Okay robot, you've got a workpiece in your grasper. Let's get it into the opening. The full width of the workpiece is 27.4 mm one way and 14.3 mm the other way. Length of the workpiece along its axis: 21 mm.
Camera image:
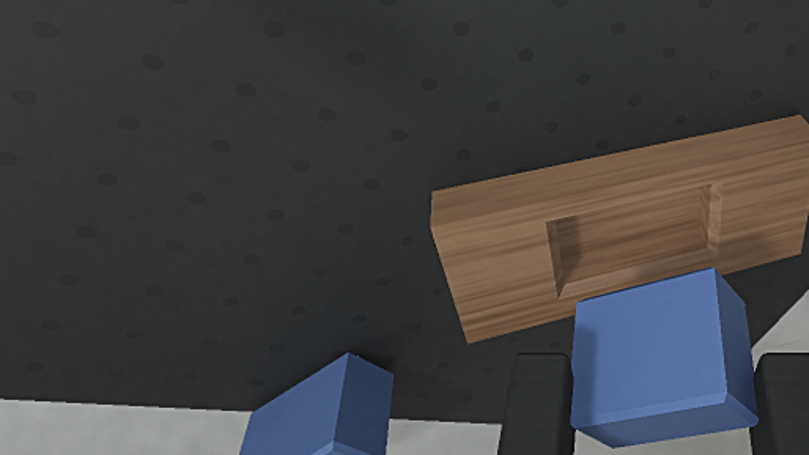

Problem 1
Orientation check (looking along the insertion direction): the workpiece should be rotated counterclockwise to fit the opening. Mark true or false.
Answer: False

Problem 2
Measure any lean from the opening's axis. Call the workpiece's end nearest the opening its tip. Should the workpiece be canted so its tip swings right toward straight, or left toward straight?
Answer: Left

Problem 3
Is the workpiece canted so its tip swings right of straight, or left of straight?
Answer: Right

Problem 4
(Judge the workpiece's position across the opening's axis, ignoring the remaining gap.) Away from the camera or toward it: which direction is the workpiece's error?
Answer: Toward the camera.

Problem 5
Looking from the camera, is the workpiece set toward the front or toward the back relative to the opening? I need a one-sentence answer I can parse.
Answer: It is set toward the front.

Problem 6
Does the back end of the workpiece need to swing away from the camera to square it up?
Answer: No

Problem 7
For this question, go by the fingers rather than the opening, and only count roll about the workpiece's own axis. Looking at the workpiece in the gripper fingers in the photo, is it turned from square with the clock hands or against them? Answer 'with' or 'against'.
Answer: against
